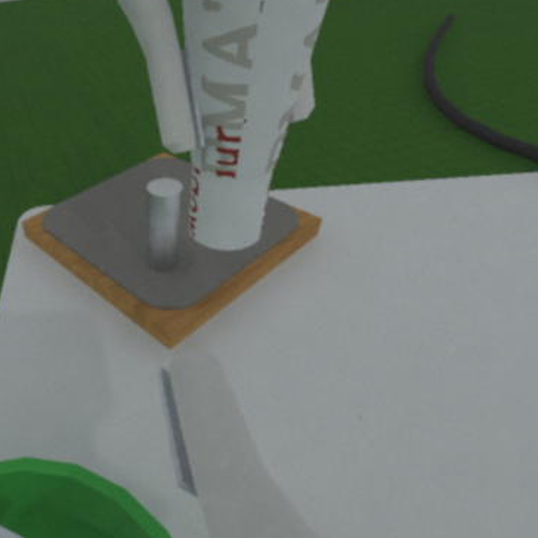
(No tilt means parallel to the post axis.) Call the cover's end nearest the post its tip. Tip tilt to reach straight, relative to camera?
3° away from the camera.
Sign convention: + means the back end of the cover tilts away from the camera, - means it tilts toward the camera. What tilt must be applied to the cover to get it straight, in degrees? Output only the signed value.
-3
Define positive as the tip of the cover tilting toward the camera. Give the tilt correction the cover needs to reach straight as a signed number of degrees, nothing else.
-3
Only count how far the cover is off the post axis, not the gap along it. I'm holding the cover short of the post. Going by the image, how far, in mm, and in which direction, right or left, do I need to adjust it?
15.9 mm, left
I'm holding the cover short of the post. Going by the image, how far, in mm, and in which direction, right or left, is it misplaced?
15.9 mm, right
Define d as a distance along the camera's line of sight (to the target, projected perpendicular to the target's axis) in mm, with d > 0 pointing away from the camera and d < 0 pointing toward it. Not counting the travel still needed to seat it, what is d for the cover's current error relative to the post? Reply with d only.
-20.4
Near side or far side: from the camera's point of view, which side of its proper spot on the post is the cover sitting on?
Near side
